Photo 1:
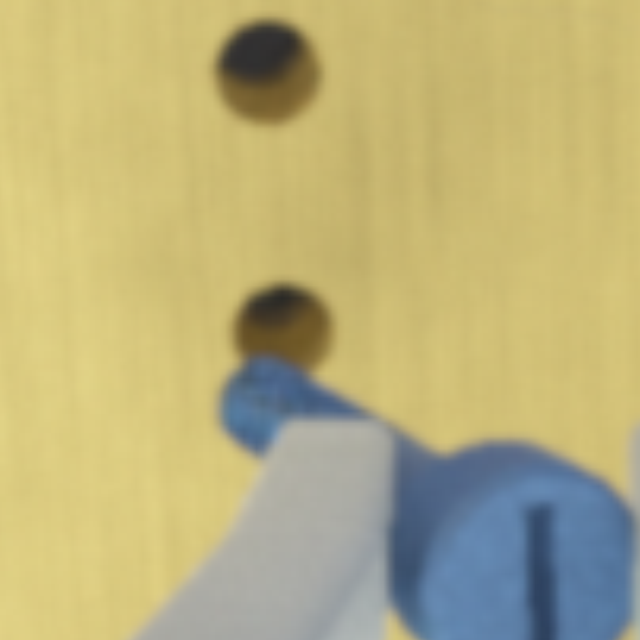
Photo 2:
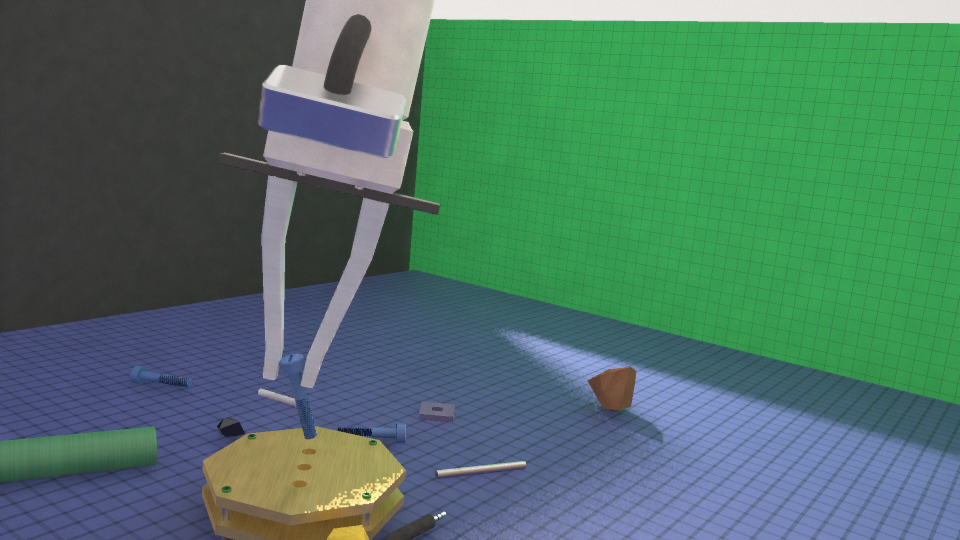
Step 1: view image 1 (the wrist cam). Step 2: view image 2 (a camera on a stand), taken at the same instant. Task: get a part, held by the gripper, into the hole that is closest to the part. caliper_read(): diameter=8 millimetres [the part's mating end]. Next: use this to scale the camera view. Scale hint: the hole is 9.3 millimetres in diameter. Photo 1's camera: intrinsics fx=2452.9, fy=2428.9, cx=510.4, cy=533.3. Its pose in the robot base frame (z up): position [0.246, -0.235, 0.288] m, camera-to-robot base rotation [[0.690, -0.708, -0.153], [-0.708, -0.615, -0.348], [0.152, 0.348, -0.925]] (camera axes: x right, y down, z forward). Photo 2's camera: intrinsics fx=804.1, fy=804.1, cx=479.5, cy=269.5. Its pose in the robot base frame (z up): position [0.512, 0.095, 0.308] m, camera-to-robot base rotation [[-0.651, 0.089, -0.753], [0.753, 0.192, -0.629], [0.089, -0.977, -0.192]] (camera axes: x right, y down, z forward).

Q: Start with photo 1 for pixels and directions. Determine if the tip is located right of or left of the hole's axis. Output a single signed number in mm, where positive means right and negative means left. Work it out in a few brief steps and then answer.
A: Tip at (261, 403), hole at (283, 333)
Gap along the axis ≈ 20.6 mm
Pushed straight in, it lands at (248, 334)
Its miss has a component of 34.5 px left
Scale that way ≈ 11.35 px/mm
Offset = 34.5 / 11.35 = 3.0 mm
So: -3.0

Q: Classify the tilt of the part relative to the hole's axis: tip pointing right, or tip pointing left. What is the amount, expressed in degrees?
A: Left, 16 deg

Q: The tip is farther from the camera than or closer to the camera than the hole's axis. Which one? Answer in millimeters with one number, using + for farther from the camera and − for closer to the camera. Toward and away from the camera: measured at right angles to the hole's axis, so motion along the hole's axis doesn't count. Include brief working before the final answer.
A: Photo 1: tip at (261, 403), hole at (283, 333)
Photo 2: tip at (310, 436), hole at (304, 467)
Let g be the gap along the axis, d the offset away from photo 1's camera, and s the offset to the right in photo 1
s ≈ -3.0 mm
In photo 1 it looks 5.1 mm out along the axis: 0.28 g + 0.96 d + 0.02 s = 5.1
In photo 2 it looks 18.5 mm out along the axis: 0.9 g + 0.43 d - 0.02 s = 18.5
Solving: g = 20.8 mm, d = -0.7 mm
So: -0.7
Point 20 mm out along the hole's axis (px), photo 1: (299, 399)
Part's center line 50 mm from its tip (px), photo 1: (515, 567)
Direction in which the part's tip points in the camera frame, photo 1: [-0.41, -0.25, 0.88]
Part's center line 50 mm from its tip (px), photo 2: (292, 363)
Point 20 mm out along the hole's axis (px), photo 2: (305, 437)
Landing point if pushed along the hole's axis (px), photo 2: (309, 467)
